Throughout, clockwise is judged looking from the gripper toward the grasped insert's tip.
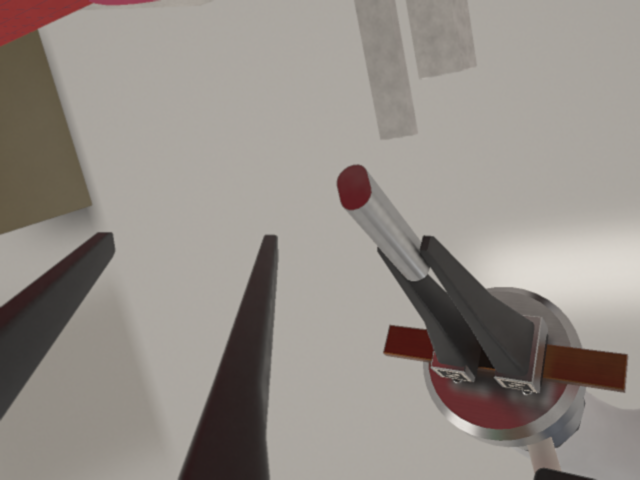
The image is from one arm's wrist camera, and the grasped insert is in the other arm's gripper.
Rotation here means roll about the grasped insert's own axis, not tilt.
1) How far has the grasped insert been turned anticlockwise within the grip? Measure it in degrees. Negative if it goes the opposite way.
-28
